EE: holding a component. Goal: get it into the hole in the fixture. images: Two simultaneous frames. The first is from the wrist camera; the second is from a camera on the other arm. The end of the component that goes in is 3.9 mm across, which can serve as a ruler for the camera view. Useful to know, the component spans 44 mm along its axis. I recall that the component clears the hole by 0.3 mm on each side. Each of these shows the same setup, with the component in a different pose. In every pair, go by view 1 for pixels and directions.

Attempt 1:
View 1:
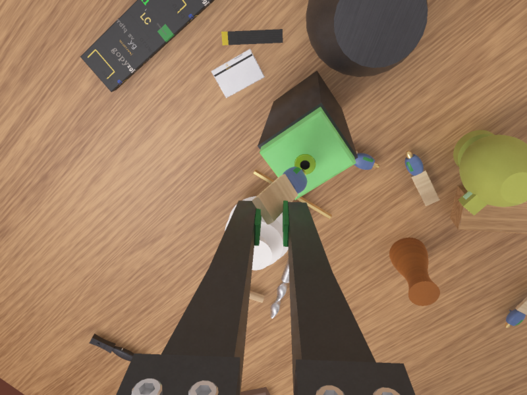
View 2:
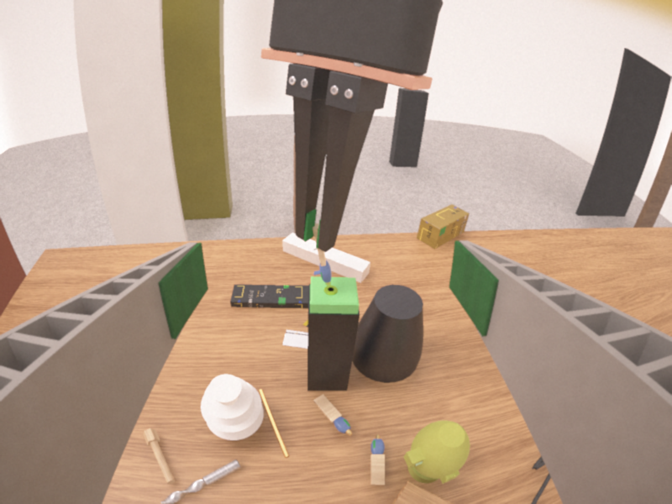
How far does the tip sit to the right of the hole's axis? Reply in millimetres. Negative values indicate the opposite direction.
-0.8
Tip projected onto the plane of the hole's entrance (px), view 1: (303, 168)
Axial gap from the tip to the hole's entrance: 4.2 mm

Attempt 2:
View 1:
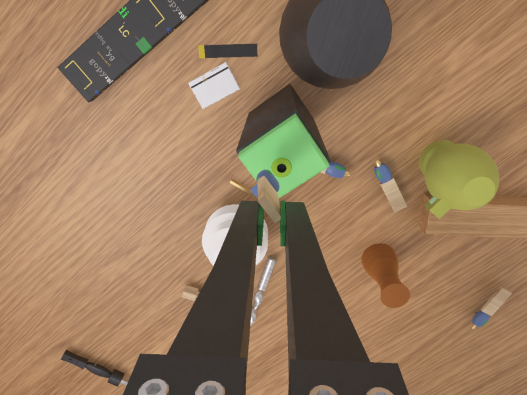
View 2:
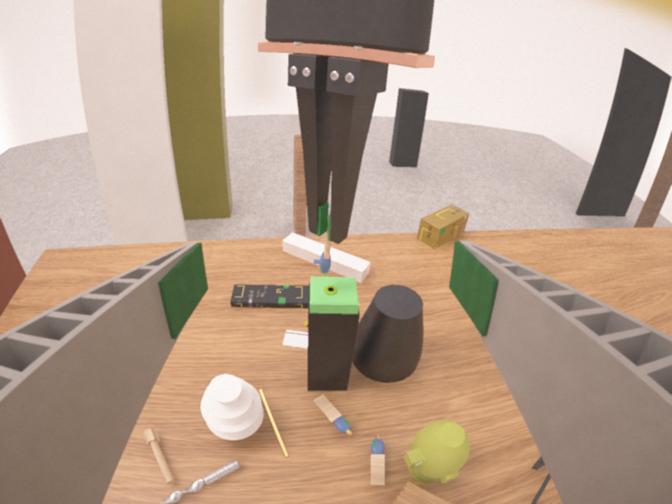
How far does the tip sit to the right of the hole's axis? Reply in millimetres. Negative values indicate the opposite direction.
-6.4
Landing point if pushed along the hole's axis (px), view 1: (267, 168)
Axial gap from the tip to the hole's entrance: 9.4 mm

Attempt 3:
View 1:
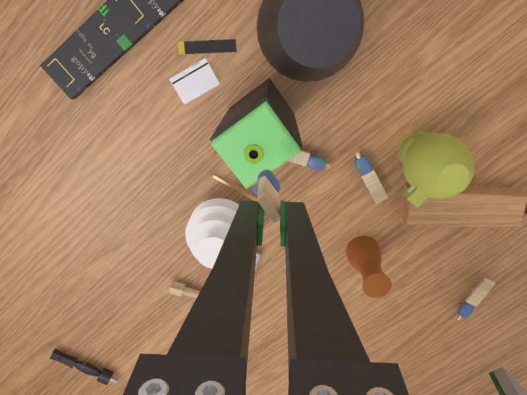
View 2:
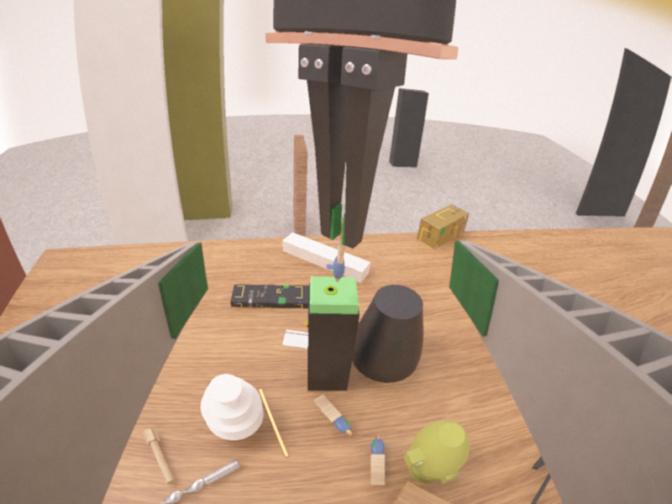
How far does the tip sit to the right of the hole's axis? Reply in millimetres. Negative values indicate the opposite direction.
8.0
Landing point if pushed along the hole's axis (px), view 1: (269, 165)
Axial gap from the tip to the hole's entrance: 15.2 mm

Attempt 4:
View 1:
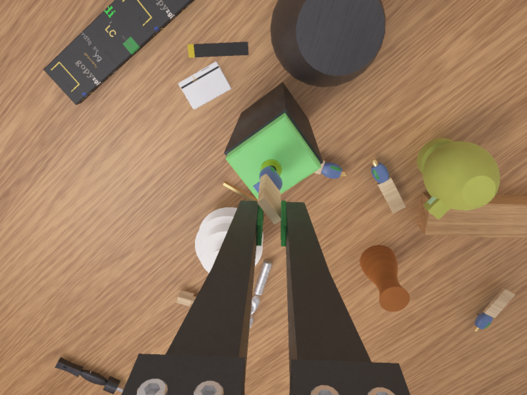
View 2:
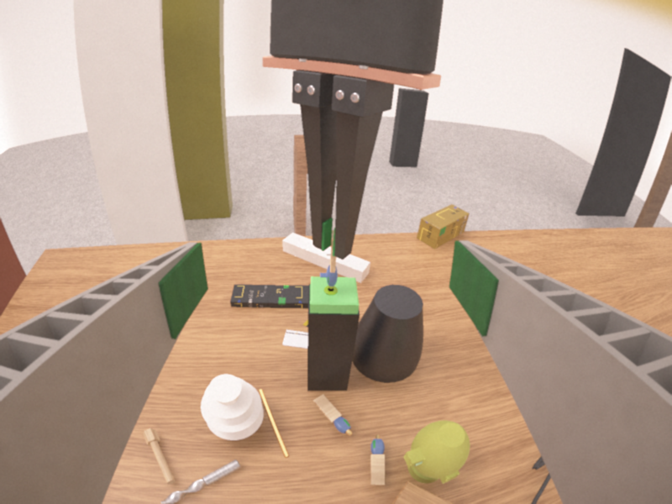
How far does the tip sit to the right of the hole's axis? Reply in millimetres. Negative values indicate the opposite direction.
0.0
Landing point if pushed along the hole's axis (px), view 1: (271, 170)
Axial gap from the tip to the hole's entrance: 1.3 mm

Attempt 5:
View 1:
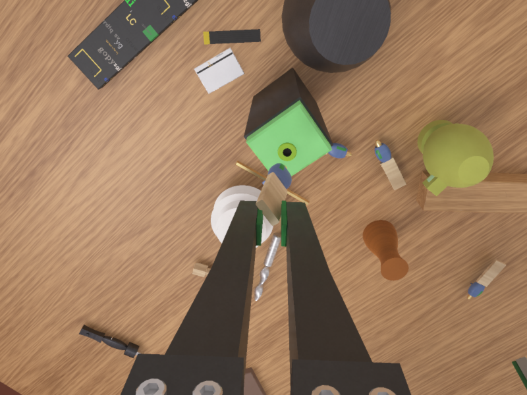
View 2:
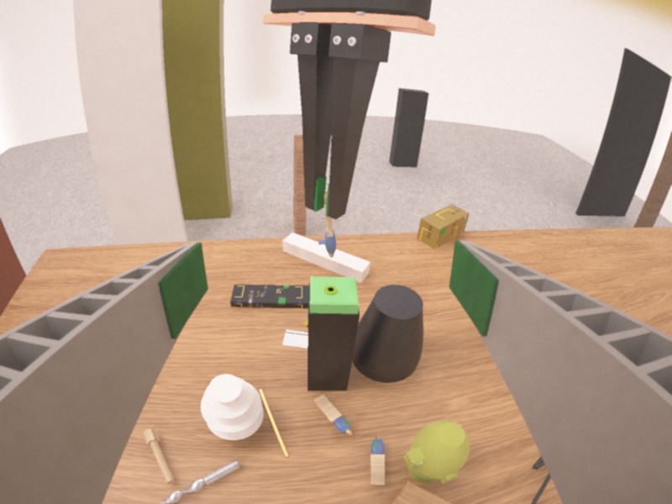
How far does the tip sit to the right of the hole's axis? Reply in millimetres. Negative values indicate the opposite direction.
-2.3
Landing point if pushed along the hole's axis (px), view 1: (282, 148)
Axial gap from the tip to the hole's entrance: 25.7 mm
